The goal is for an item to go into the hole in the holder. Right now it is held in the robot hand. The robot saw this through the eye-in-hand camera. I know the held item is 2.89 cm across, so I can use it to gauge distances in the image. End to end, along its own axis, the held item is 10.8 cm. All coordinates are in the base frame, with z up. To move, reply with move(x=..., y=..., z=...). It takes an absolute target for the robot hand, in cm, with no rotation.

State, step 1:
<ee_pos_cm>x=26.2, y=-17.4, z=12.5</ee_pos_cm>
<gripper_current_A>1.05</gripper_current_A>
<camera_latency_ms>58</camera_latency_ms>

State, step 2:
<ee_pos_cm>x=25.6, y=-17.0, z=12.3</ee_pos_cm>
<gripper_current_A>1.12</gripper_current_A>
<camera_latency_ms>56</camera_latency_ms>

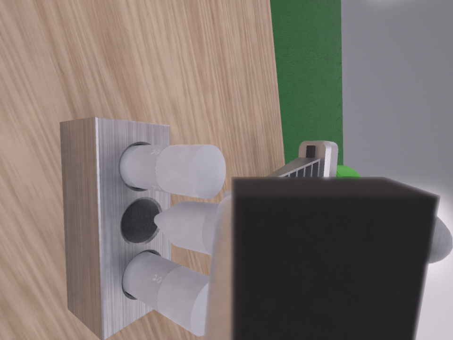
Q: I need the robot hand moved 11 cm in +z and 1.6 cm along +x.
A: move(x=27.2, y=-17.0, z=23.3)
